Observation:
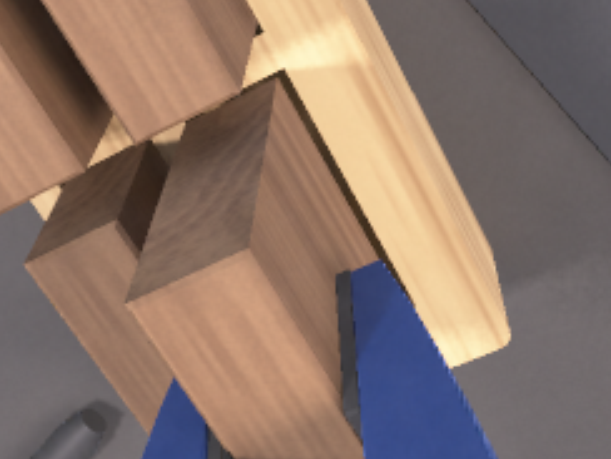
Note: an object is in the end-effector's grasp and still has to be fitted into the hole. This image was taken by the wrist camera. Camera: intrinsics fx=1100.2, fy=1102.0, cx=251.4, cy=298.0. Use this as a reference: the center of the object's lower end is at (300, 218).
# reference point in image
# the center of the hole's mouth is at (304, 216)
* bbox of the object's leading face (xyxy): [192, 81, 400, 338]
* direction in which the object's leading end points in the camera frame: [0.08, -0.52, 0.85]
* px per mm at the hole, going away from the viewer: 5.0
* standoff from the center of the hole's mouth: 2 mm
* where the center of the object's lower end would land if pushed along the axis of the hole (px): (301, 212)
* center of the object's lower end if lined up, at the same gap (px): (303, 222)
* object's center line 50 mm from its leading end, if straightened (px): (285, 385)
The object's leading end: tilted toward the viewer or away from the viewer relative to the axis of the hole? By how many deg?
0 degrees
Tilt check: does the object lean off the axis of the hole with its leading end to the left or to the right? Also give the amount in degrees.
0 degrees
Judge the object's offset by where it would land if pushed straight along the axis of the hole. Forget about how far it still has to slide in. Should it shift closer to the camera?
No
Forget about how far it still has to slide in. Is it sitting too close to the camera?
Yes
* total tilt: 0 degrees
